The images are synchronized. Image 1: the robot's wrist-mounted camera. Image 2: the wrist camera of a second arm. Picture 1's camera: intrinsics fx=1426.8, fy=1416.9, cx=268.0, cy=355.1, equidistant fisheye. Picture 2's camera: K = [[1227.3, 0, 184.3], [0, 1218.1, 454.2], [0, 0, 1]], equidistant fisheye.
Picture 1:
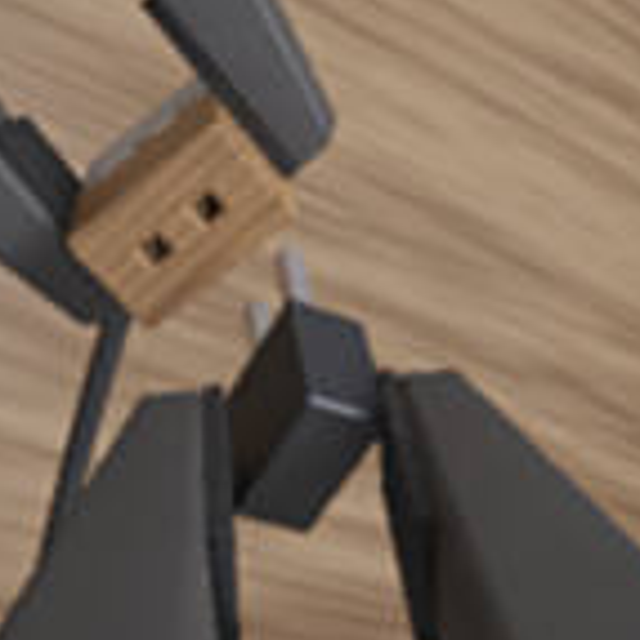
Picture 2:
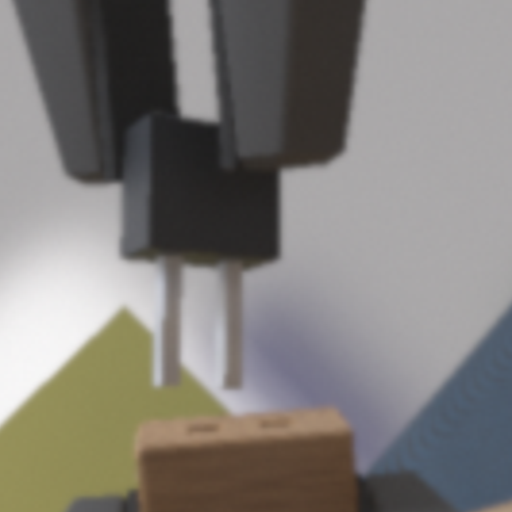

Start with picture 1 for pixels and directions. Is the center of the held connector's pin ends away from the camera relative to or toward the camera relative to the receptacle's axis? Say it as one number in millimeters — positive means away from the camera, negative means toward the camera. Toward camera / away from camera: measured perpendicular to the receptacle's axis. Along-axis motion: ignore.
6

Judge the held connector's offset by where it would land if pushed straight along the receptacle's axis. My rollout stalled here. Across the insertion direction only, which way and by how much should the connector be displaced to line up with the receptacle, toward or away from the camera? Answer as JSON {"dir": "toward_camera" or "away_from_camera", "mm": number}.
{"dir": "toward_camera", "mm": 6}

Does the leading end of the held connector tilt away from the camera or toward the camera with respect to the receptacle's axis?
toward

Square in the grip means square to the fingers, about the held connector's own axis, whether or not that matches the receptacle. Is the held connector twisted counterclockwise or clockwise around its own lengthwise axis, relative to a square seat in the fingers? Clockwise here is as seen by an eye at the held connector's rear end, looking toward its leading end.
clockwise

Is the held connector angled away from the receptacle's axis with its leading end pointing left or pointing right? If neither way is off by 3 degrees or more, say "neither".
left

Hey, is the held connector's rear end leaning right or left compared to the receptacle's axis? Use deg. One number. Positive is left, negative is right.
-4

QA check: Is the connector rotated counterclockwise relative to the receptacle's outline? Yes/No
Yes

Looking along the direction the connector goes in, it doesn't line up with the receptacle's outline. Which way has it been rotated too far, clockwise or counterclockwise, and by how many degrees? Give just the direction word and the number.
counterclockwise 24
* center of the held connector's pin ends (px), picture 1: (270, 282)
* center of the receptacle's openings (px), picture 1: (181, 230)
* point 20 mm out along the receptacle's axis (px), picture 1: (179, 297)
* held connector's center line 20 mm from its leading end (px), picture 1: (293, 394)
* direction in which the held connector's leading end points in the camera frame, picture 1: [-0.12, -0.63, 0.77]
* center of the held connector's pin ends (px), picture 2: (198, 387)
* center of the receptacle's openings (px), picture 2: (241, 425)
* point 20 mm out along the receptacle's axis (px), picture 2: (227, 244)
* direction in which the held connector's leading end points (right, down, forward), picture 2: [-0.01, 1.00, -0.03]
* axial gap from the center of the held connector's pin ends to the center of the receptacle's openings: 3 mm
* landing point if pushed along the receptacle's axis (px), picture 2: (200, 411)
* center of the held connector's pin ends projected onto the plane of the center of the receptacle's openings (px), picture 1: (269, 272)
